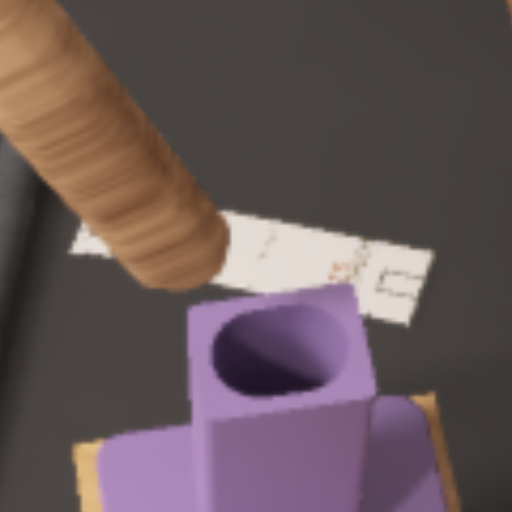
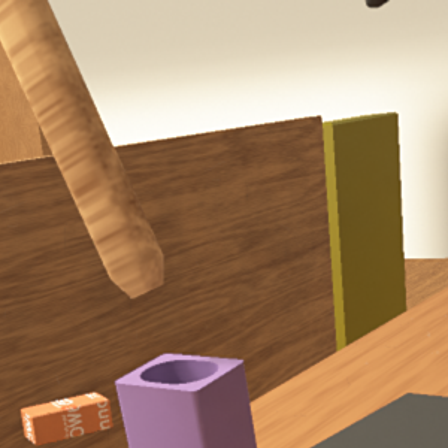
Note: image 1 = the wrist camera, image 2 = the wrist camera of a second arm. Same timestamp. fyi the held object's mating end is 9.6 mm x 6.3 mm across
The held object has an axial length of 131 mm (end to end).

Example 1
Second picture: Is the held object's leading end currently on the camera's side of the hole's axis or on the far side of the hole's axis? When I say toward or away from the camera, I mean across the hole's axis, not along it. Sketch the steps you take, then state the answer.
The second picture: leading end at (147, 291), hole at (179, 371)
The first picture: leading end at (195, 267), hole at (279, 350)
Let g be the gap along the axis, d the offset away from the second picture's camera, and s the offset to the right in the second picture
s ≈ -2.4 mm
In the second picture it looks 13.0 mm out along the axis: 0.95 g + 0.32 d = 13.0
In the first picture it looks -7.7 mm across the axis (right is positive): -0.8 d + 0.59 s = -7.7
Solving: g = 11.0 mm, d = 7.9 mm
Answer: far side
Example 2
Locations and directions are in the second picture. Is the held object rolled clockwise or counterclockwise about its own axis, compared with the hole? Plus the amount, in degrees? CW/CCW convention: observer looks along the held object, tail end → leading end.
counterclockwise, 4 degrees
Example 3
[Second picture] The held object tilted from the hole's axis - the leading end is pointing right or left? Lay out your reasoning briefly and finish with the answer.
Leading end at (147, 291)
30 mm back along its center line: (63, 107)
If it were straight, that would be at (108, 89)
The difference has a component of 49.1 px left
At about 6.84 px/mm, that's 49.1 / 6.84 = 7.2 mm
Its tail end leans asin(7.2 / 30) = 14° that way, so its leading end points right
Answer: right
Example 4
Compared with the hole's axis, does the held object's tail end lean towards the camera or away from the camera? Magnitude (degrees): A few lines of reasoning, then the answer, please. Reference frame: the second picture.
If it were straight, the held object would be seen about 76° from end-on
It's seen about 90° from end-on
Its tail end leans 90 - 76 = 14° away from the camera, so its leading end points towards the camera
Answer: away, 14 degrees
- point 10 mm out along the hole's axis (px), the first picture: (281, 300)
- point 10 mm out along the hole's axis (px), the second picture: (167, 308)
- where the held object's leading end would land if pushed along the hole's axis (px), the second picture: (160, 358)
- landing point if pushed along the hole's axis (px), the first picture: (198, 323)
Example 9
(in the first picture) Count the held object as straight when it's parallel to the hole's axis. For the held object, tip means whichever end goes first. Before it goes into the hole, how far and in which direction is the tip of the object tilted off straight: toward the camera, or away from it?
3° away from the camera
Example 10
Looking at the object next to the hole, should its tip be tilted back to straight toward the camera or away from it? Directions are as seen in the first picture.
Its tip should be tilted back toward the camera.
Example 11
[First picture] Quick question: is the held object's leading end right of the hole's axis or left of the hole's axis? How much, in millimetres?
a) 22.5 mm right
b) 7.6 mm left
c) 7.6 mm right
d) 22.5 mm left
b
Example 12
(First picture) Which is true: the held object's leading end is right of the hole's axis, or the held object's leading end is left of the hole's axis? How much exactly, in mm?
left, 7.6 mm
